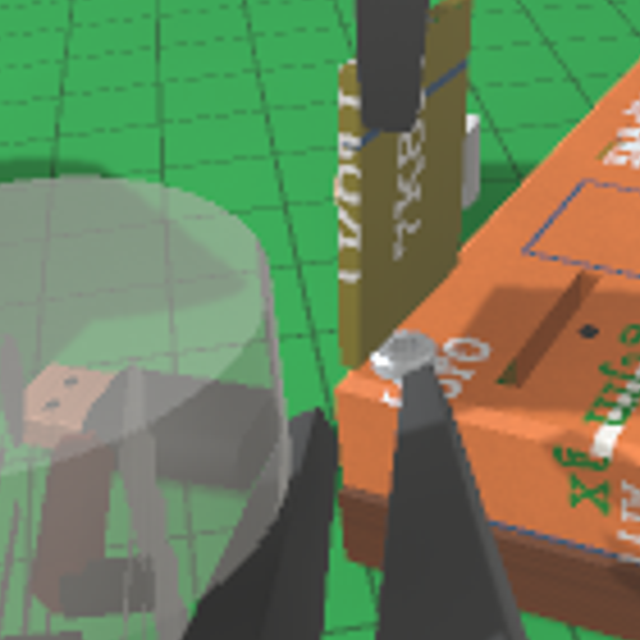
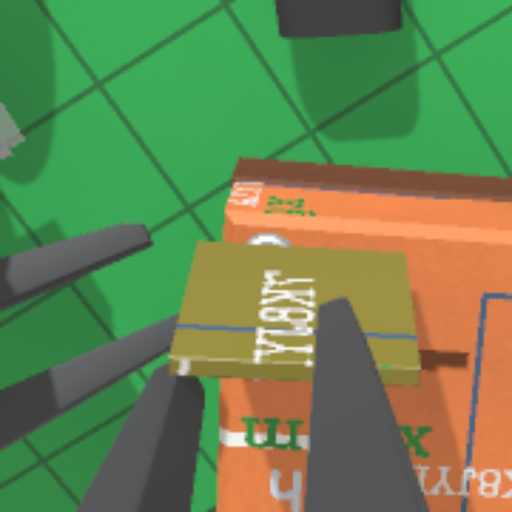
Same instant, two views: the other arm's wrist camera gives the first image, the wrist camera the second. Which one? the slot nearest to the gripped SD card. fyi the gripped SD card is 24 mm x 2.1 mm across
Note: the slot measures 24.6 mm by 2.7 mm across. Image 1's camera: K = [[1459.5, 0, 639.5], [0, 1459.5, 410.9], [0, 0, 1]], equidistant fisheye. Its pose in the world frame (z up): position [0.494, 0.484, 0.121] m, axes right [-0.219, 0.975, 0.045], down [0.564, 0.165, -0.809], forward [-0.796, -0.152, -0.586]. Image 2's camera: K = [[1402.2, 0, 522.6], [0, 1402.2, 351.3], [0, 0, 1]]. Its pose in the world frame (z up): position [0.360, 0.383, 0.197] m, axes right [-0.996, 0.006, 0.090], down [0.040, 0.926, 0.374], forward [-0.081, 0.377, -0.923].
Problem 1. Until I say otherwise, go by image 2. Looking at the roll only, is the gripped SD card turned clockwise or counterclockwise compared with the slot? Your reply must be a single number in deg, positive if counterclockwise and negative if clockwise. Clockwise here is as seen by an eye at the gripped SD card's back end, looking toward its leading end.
0

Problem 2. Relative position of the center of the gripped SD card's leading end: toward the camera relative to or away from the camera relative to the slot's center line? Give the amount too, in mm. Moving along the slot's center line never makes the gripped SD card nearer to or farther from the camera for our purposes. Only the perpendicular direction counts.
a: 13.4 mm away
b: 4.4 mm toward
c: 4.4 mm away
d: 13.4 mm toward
d

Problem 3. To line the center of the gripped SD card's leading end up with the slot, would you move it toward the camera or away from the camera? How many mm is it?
Away, 13.4 mm

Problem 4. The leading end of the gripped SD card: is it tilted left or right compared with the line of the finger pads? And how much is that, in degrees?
0 degrees

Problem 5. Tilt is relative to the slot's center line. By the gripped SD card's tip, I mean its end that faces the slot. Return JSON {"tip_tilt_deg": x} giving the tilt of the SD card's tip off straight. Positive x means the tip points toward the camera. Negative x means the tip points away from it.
{"tip_tilt_deg": 3}

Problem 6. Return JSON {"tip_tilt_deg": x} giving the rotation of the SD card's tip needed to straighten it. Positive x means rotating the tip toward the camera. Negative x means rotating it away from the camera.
{"tip_tilt_deg": -3}

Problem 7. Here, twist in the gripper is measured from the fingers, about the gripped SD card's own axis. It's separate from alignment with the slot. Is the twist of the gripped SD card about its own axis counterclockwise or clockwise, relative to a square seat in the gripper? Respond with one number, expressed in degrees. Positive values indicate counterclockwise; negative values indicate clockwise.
-26

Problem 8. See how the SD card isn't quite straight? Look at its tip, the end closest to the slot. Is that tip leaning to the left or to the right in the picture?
Left

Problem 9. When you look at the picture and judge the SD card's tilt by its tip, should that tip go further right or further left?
The tip should go further right.

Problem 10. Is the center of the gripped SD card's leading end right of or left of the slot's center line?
Left

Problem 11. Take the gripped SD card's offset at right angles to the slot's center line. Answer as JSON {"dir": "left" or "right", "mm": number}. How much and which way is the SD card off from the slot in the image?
{"dir": "left", "mm": 9.0}
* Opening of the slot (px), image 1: x=552, y=325
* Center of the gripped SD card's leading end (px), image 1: x=402, y=313
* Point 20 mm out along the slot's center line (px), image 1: x=555, y=159
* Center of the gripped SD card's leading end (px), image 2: x=302, y=254
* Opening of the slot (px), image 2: x=368, y=356
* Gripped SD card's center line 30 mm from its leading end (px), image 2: x=296, y=363
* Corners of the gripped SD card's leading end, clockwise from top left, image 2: x=198, y=240, x=405, y=251, x=404, y=268, x=197, y=257
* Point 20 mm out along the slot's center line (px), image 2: x=366, y=425
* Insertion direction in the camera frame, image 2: [-0.09, -0.37, 0.92]
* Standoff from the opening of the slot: 3.2 mm
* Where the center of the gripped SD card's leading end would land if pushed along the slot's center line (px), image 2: x=304, y=246
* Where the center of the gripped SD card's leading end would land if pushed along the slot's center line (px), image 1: x=404, y=338

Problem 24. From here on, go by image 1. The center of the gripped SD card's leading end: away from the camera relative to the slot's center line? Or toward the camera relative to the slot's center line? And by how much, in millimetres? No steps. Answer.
Toward, 2.0 mm

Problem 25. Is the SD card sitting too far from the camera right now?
No
